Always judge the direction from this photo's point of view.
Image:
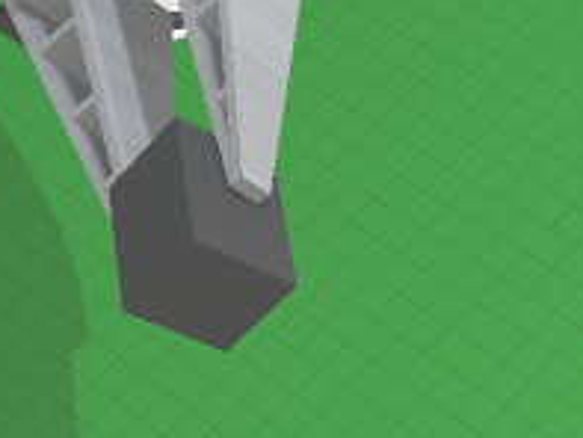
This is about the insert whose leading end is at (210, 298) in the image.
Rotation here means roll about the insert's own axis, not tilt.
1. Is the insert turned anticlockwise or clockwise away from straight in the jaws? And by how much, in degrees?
Anticlockwise, 8 degrees
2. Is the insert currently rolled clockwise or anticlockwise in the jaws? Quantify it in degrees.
Anticlockwise, 8 degrees
